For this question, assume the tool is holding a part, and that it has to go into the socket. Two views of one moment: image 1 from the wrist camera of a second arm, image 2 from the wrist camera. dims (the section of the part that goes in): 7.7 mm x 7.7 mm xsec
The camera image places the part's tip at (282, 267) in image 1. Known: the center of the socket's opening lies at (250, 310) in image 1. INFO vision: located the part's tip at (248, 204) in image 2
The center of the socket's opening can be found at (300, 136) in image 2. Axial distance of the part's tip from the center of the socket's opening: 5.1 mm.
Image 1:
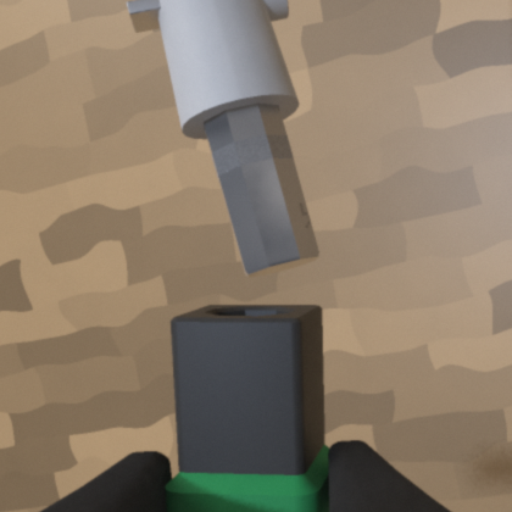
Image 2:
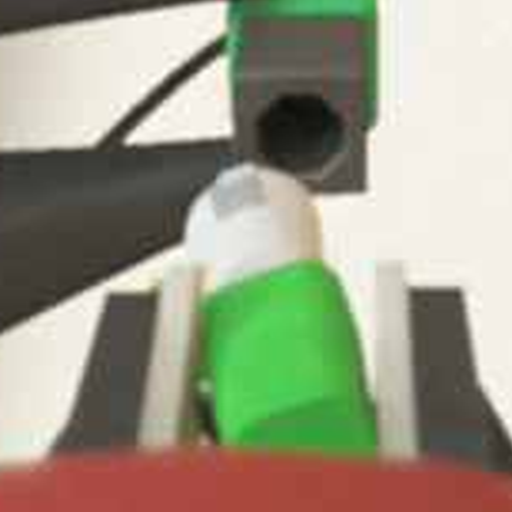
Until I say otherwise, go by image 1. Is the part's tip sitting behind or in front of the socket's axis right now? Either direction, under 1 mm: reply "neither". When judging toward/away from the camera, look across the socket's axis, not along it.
In front
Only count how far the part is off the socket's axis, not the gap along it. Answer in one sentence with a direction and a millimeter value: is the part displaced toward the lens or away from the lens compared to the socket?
It is displaced 6.2 mm toward the lens.
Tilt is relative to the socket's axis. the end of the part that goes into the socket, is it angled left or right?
right
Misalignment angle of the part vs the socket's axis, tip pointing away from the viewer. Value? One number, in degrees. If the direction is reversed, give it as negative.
-9
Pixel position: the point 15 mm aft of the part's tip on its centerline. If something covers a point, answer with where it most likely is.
(242, 123)
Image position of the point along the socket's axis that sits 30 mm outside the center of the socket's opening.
(239, 22)
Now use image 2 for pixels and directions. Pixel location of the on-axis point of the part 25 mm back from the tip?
(260, 260)
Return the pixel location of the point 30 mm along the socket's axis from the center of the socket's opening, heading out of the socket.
(293, 282)
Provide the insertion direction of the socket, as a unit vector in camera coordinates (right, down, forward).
[0.00, -0.29, 0.96]
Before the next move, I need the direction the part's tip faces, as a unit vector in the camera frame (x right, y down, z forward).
[-0.09, -0.03, 1.00]
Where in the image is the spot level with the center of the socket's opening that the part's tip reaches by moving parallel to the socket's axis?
(250, 182)
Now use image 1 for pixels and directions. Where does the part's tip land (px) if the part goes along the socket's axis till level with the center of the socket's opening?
(284, 316)
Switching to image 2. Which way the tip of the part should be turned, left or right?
It should be turned to the right.
